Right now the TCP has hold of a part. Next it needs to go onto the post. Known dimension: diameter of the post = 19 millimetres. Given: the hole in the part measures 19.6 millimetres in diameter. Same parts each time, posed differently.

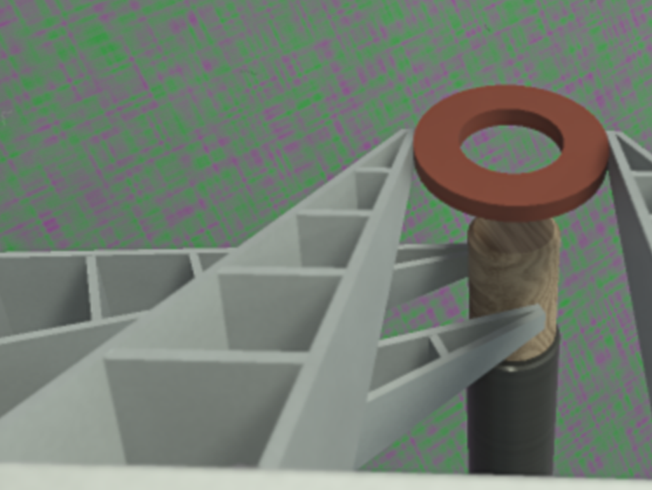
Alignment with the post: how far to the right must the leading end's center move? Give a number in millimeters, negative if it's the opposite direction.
0.9
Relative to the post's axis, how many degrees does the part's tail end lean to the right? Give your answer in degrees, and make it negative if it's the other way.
2.1
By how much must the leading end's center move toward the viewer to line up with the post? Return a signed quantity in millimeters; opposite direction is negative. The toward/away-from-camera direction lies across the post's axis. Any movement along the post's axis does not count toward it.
-2.8
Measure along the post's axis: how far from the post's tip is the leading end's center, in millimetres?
18.9 mm

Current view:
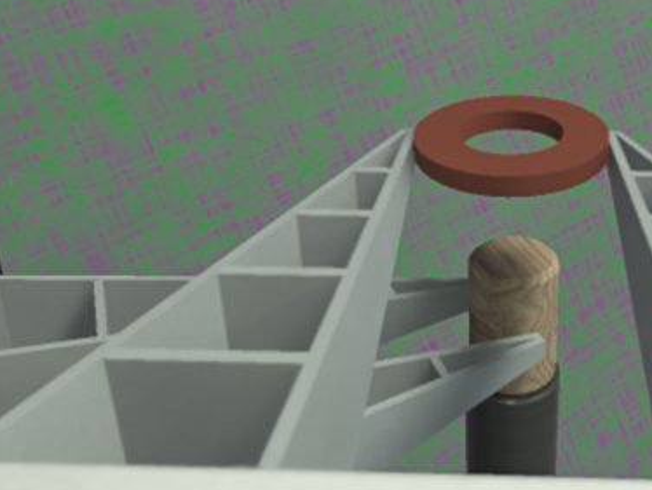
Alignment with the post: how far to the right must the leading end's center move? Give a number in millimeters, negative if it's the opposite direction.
0.8
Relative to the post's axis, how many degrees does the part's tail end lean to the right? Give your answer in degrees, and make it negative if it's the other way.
-1.0
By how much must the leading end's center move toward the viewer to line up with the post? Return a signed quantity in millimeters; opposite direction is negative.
-6.2
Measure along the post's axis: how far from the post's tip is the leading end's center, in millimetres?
26.8 mm

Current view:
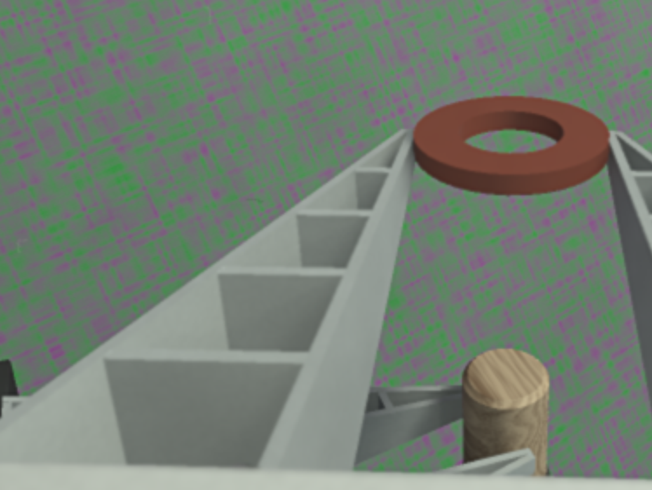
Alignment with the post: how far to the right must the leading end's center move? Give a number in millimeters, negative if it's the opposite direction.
-0.6
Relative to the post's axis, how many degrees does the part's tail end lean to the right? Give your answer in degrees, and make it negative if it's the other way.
-0.1
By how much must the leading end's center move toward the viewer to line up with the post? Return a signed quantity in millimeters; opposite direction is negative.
-3.1
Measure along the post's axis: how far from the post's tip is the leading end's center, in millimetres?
54.4 mm

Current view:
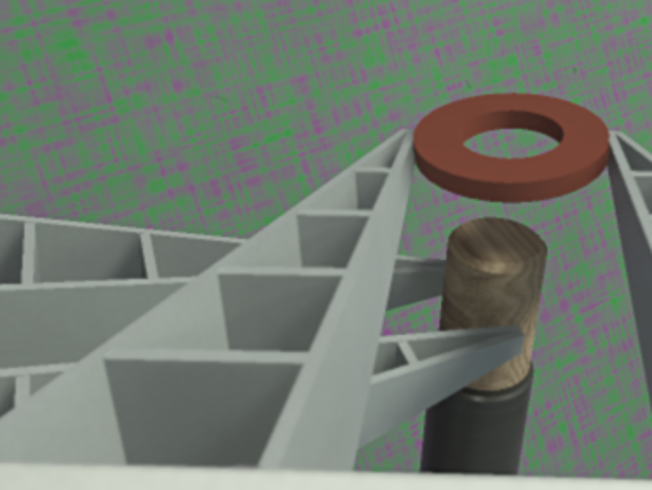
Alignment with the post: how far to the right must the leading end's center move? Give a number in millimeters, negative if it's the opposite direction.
-0.2
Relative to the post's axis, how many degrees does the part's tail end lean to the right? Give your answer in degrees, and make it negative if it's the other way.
-6.7
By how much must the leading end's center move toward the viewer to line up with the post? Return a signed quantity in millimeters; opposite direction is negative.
5.9
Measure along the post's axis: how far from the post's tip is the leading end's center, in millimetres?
15.5 mm

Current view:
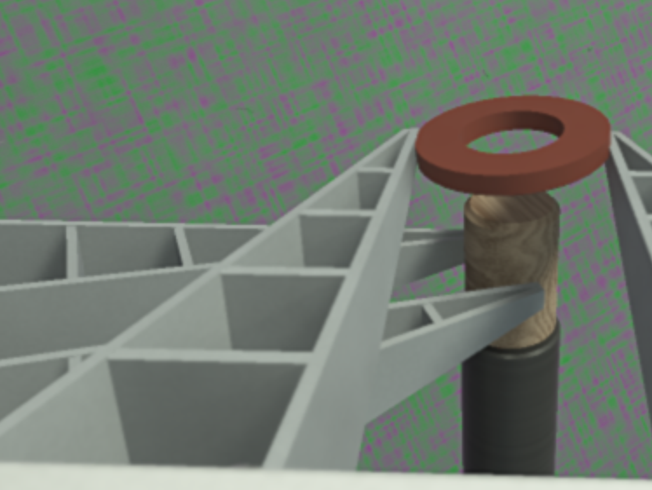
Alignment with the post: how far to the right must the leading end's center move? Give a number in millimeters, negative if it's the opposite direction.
-0.2
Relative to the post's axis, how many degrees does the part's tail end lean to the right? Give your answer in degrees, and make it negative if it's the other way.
-5.2
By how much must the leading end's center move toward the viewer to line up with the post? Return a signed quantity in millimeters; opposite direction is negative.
-2.3
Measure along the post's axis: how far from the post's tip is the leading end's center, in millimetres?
12.1 mm

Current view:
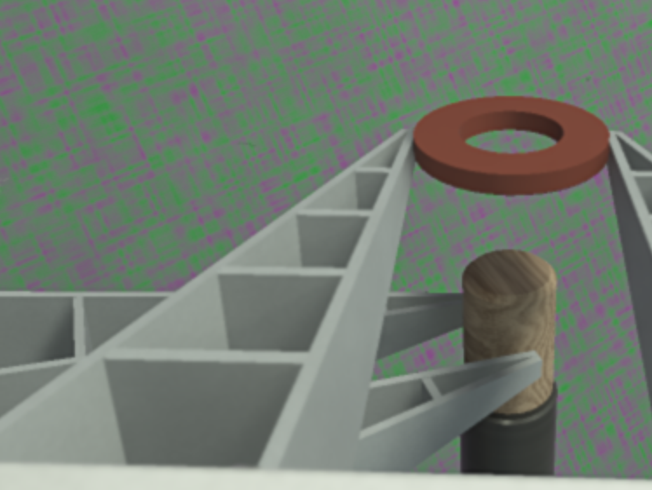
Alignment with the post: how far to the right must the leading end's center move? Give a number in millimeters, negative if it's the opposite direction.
0.0
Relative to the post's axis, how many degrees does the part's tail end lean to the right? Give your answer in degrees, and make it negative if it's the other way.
0.0
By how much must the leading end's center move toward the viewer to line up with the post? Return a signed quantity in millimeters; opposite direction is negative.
0.0
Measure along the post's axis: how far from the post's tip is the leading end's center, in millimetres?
26.5 mm

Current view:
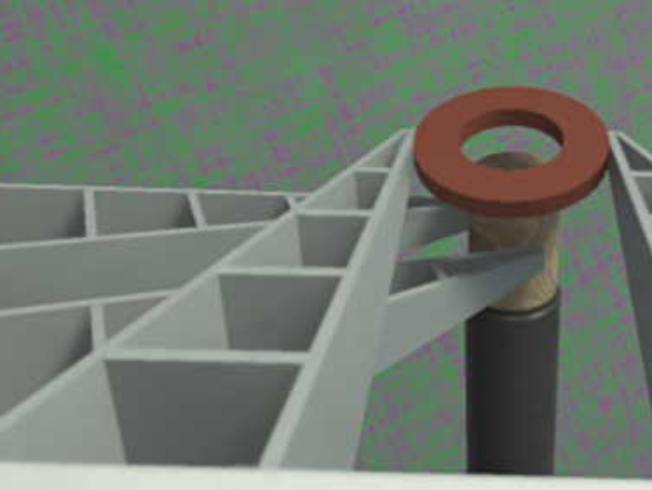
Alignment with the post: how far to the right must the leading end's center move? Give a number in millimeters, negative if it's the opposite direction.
0.6
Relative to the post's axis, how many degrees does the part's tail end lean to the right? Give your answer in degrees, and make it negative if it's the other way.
-1.0
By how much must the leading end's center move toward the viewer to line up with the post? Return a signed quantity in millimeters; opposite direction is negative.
-9.5
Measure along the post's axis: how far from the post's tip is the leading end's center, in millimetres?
7.3 mm

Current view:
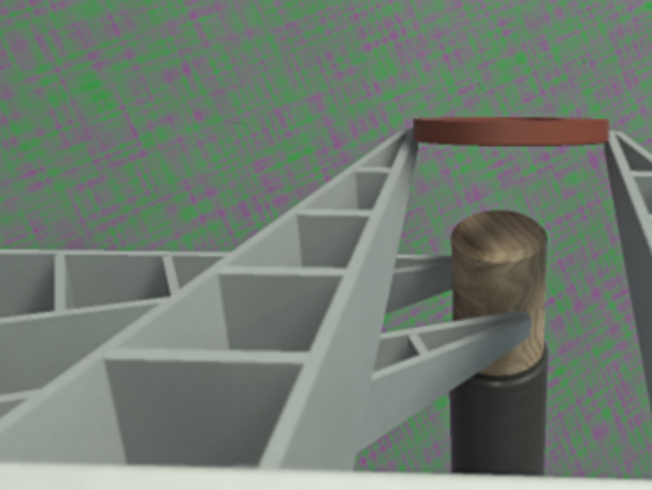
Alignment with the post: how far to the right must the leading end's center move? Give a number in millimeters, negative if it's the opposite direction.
-2.2
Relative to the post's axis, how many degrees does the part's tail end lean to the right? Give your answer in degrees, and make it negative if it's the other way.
-0.3
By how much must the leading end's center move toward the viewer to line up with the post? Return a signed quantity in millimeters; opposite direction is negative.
-0.5
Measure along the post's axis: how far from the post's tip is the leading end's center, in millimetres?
19.5 mm
